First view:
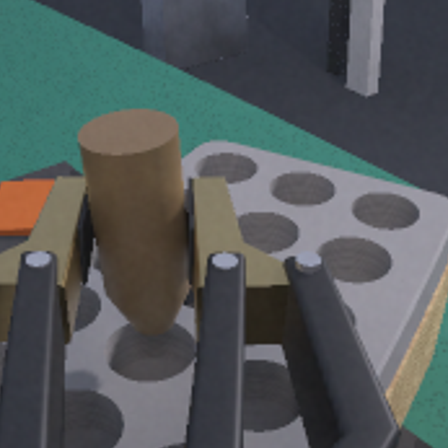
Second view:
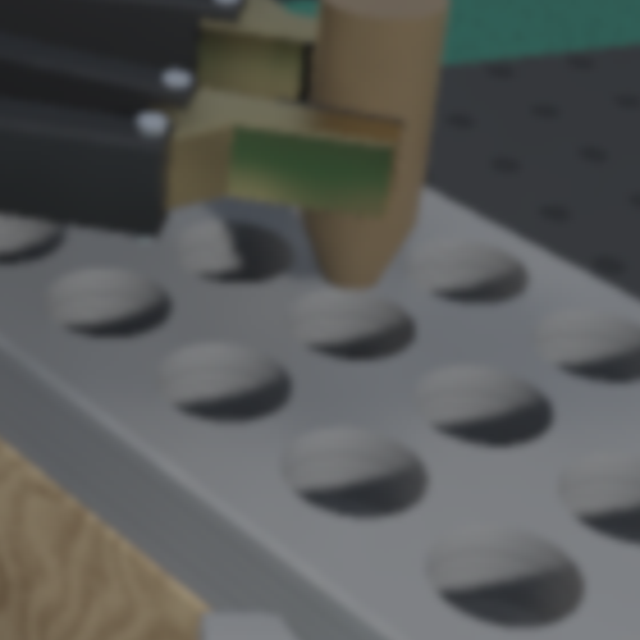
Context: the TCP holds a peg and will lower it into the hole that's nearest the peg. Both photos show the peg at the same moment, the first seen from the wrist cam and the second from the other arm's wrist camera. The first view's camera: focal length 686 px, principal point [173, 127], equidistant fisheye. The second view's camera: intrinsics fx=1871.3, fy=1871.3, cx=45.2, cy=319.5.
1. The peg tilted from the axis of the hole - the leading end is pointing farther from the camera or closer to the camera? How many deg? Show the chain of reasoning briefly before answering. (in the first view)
Leading end at [153, 321]
50 mm back along its center line: [129, 141]
If it were straight, that would be at [140, 139]
The difference has a component of 1.0 px closer to the camera
At about 2.12 px/mm, that's 1.0 / 2.12 = 0.5 mm
Its rear end leans asin(0.5 / 50) = 1° that way, so its leading end points farther from the camera
So: 1 degree farther

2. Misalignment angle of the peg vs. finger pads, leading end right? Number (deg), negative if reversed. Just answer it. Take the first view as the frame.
5

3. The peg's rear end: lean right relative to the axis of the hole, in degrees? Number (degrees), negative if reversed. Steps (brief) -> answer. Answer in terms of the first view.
Leading end at [153, 321]
50 mm back along its center line: [129, 141]
If it were straight, that would be at [140, 139]
The difference has a component of 11.4 px left
At about 4.8 px/mm, that's 11.4 / 4.8 = 2.4 mm
Its rear end leans asin(2.4 / 50) = 3° that way, so its leading end points right
So: -3
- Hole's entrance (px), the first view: [150, 349]
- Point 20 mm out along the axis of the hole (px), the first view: [145, 289]
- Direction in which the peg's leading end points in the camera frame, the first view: [0.08, 0.89, 0.44]
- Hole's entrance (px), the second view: [350, 323]
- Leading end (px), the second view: [349, 276]
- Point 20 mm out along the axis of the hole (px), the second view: [363, 228]
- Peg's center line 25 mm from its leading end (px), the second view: [365, 148]
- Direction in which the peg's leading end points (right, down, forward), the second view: [-0.03, 0.86, 0.51]
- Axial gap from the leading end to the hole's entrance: 10.7 mm
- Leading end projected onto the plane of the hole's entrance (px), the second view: [343, 326]
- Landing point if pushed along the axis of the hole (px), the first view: [155, 351]

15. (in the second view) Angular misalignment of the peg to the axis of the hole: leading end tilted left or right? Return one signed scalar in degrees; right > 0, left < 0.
0
